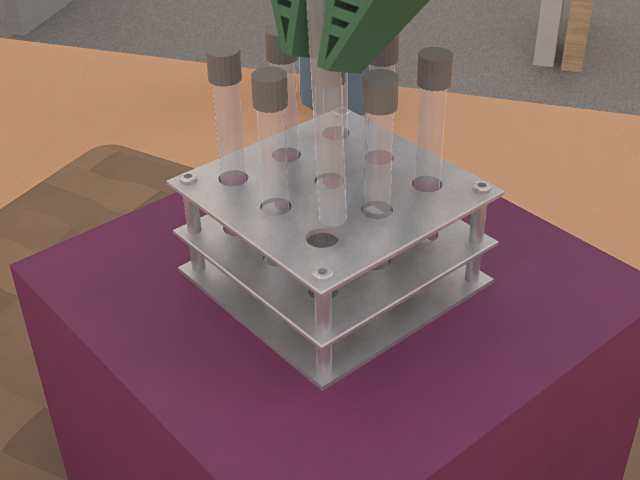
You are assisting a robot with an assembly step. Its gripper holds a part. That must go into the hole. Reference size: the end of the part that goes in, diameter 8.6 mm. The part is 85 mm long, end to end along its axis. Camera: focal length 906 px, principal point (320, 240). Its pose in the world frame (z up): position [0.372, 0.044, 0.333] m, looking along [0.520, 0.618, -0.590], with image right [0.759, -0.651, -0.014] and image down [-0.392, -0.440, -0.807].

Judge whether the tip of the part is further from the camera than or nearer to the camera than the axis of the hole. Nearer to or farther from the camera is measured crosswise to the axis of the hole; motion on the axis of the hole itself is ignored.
Further
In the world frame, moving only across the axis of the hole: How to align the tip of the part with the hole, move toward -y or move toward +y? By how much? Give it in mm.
-y, 1 mm
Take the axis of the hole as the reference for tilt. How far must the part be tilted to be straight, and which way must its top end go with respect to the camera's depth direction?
6 degrees, top end toward the camera
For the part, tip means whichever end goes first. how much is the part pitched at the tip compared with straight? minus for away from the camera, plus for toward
+6°
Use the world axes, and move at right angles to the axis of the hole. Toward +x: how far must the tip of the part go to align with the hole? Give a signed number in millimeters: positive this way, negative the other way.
-5
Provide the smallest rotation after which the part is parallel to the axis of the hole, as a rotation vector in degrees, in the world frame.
[6, -2, 0]
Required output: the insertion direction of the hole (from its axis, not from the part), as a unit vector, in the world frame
[0.00, 0.00, -1.00]
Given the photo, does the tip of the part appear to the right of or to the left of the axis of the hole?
Right
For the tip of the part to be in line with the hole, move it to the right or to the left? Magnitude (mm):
Left, 3 mm
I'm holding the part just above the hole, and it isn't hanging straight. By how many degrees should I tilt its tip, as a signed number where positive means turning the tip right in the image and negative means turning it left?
-2°
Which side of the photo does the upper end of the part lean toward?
The left.
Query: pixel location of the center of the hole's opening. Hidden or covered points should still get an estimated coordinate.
(322, 237)
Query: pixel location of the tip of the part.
(333, 220)
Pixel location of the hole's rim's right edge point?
(338, 237)
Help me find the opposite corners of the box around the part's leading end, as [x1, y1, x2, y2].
[320, 214, 345, 226]
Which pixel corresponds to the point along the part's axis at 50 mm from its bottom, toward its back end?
(325, 66)
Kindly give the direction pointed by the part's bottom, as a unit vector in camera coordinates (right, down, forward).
[0.05, 0.86, 0.50]
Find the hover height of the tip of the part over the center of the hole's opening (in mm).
4 mm
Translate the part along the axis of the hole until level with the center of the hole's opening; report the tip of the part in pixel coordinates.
(333, 231)
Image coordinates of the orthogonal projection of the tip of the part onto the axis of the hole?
(322, 227)
